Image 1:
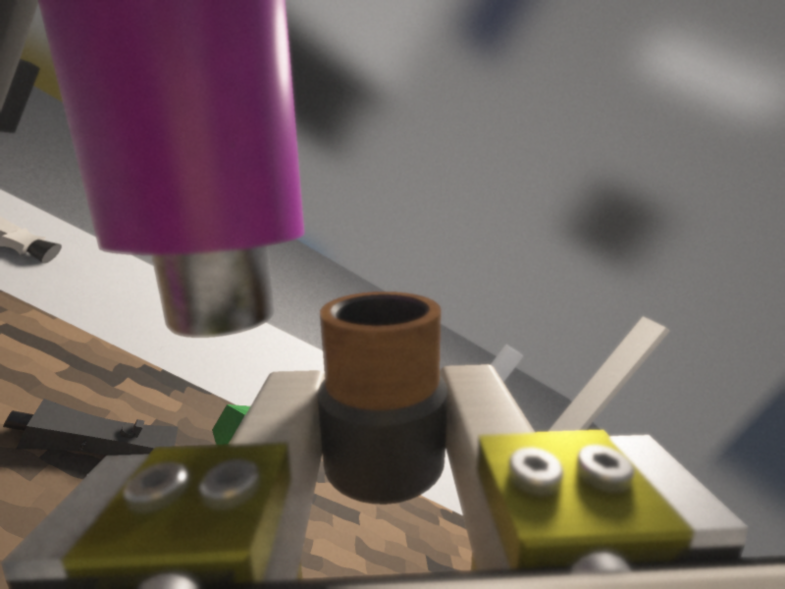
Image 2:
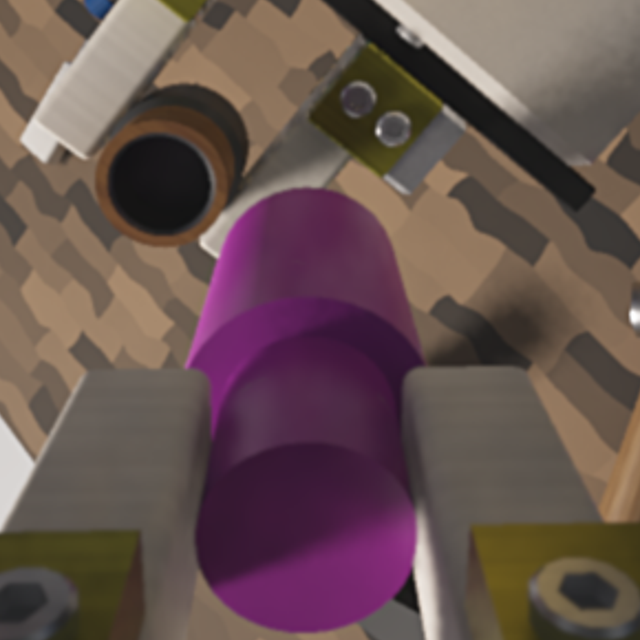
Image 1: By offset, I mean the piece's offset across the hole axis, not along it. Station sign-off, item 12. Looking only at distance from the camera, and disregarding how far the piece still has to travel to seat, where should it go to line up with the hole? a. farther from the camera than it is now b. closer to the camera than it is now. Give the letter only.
a
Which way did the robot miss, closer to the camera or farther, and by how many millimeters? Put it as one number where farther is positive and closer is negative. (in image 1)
-2.1 mm
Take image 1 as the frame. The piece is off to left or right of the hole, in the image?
Left
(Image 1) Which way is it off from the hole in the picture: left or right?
Left
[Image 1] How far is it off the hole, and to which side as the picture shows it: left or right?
25.6 mm to the left
